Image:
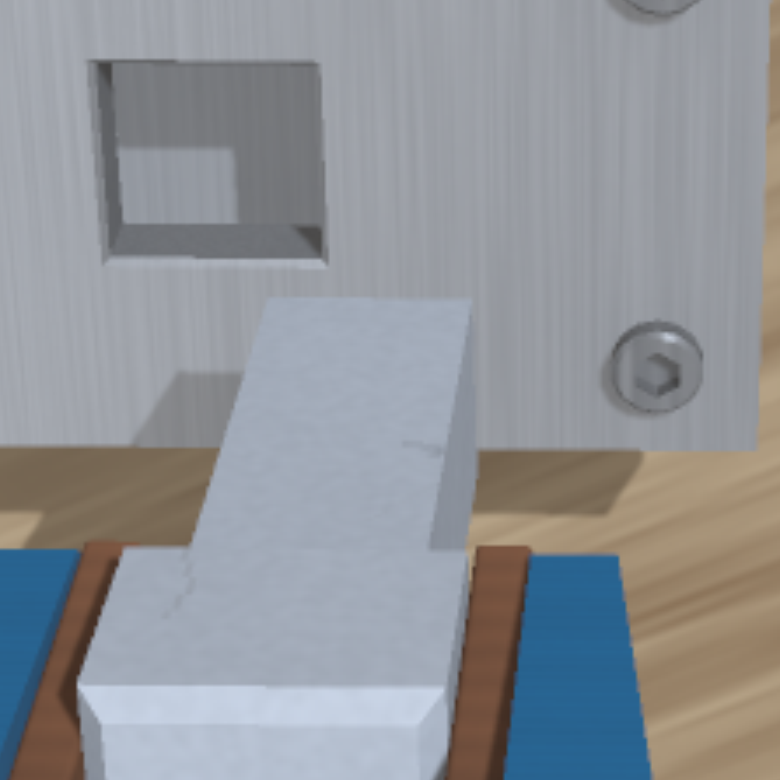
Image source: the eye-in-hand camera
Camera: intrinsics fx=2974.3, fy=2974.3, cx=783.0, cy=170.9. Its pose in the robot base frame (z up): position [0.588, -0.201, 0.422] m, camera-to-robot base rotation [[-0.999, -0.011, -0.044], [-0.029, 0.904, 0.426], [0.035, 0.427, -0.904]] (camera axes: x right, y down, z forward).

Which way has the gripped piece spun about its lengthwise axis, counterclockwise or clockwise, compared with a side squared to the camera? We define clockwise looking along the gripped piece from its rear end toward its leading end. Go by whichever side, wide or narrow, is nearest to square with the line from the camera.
Counterclockwise
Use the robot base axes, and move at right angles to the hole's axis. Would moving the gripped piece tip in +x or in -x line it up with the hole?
+x
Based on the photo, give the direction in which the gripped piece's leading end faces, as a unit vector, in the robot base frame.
[-0.02, 0.00, -1.00]
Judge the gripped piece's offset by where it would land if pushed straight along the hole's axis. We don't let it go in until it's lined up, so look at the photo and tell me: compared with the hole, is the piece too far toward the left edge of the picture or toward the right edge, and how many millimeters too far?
Toward the right edge, 10.5 mm
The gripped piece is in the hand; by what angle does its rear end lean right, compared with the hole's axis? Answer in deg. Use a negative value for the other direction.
-1
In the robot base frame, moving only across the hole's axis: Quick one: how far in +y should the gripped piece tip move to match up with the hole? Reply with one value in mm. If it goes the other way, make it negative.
-5.3
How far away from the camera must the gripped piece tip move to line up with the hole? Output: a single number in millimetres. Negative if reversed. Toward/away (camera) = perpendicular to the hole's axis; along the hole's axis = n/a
-2.7
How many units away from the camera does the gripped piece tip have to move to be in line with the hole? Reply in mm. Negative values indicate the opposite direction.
-2.7
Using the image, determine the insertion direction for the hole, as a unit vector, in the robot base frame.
[0.00, 0.00, -1.00]
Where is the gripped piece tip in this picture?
[374, 387]
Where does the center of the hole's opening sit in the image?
[209, 165]
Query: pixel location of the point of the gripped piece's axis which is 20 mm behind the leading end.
[321, 619]
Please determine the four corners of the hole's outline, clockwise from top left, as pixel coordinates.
[94, 65], [313, 68], [321, 262], [108, 260]
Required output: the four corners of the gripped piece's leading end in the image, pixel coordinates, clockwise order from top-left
[268, 296], [472, 299], [477, 474], [278, 472]
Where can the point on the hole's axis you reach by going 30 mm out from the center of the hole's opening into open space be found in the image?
[111, 466]
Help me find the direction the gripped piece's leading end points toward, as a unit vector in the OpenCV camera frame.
[-0.01, -0.43, 0.91]
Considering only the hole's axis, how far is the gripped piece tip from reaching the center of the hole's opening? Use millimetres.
13.7 mm
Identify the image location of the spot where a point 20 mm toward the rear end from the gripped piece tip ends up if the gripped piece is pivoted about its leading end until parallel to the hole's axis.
[332, 620]
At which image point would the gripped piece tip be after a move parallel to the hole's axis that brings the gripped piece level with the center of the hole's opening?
[397, 258]
